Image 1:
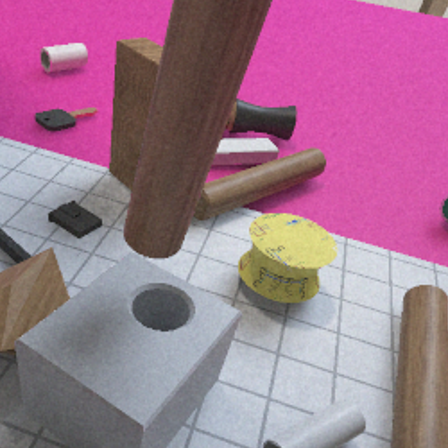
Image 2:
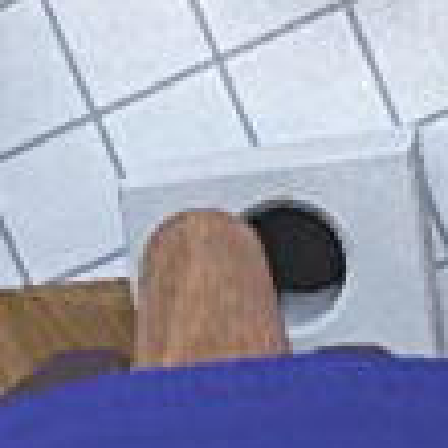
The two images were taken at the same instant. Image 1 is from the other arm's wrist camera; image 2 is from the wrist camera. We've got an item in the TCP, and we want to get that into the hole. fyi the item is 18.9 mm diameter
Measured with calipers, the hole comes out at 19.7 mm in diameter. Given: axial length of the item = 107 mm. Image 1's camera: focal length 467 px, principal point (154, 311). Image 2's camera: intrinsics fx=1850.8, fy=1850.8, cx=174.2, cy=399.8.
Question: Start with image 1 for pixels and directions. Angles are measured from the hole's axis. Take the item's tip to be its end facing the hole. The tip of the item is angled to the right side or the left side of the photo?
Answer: It is angled to the left side.

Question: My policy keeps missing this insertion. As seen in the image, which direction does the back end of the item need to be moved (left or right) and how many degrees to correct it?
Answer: Left, 6 degrees

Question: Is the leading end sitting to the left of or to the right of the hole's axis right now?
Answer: left

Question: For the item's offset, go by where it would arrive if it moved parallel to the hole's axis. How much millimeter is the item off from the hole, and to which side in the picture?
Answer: 6.5 mm to the left

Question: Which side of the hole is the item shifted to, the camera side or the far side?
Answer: The far side, 8.6 mm.

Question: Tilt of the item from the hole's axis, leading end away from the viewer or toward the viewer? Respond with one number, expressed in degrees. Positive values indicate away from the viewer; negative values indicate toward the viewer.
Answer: 7

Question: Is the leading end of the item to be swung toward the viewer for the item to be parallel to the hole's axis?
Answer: yes

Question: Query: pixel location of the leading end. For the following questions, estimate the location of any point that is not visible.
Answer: (152, 239)

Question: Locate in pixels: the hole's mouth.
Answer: (161, 306)

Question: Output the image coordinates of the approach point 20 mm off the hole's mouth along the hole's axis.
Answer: (170, 259)

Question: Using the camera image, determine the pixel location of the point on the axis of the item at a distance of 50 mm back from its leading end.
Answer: (196, 88)

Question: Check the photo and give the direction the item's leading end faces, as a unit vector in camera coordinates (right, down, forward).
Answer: [-0.21, 0.58, 0.79]

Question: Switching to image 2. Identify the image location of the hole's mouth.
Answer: (284, 268)

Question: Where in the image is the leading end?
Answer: (203, 267)

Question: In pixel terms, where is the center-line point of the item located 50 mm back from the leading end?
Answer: (211, 345)

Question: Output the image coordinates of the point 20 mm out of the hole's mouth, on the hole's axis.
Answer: (271, 289)

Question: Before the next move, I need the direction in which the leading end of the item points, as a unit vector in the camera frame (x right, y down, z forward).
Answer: [-0.01, -0.26, 0.97]

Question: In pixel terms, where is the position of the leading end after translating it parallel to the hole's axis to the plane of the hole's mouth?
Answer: (220, 248)

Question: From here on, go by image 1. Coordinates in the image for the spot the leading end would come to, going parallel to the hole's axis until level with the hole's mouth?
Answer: (145, 285)

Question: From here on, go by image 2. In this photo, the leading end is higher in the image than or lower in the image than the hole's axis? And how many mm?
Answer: higher, 3.0 mm

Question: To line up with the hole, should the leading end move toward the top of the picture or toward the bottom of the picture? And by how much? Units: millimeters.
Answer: down, 3.0 mm
